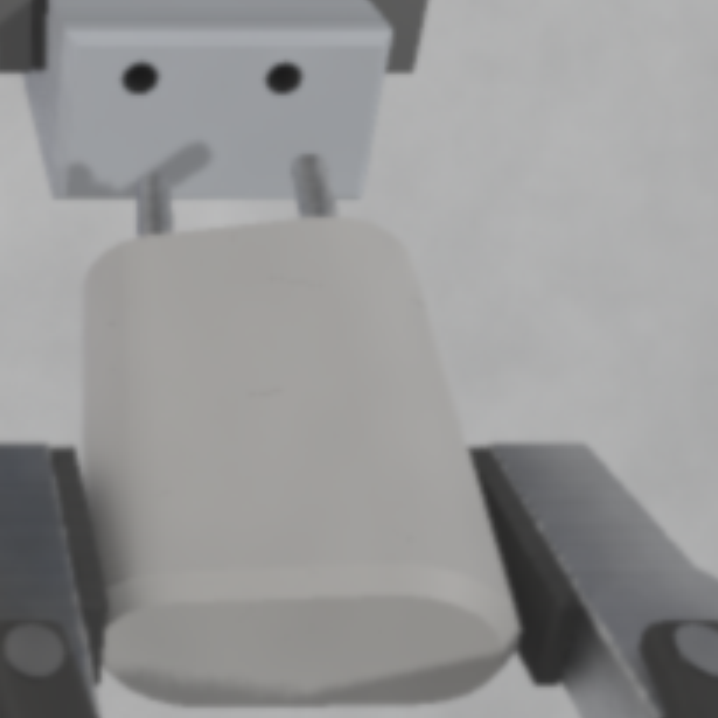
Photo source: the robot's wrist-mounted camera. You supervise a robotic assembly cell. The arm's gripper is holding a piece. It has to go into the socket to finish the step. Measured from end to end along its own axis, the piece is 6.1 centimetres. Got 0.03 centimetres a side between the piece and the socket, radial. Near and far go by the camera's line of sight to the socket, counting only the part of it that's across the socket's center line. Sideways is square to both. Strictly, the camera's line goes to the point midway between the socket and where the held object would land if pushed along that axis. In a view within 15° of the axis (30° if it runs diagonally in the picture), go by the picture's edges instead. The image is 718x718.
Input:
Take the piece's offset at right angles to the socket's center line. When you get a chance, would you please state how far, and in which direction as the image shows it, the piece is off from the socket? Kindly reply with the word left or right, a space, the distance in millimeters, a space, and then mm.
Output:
left 3.4 mm
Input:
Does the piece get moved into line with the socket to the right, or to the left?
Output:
right
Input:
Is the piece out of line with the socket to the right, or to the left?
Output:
left
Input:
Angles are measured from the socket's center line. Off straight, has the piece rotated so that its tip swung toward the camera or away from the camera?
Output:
Toward the camera
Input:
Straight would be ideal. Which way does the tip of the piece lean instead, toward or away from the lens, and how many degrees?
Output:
Toward the lens, 3.2°
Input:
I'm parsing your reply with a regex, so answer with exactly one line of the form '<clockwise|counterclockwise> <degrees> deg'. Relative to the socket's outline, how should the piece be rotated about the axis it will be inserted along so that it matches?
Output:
clockwise 16.6 deg
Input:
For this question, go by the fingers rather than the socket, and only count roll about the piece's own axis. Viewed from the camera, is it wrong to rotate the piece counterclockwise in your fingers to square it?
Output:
Yes
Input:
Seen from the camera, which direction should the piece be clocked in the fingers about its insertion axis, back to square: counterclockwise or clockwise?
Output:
clockwise
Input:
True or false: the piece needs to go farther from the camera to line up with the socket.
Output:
False
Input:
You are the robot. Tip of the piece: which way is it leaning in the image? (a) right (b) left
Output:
a
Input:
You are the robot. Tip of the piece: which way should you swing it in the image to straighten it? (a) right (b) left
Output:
b
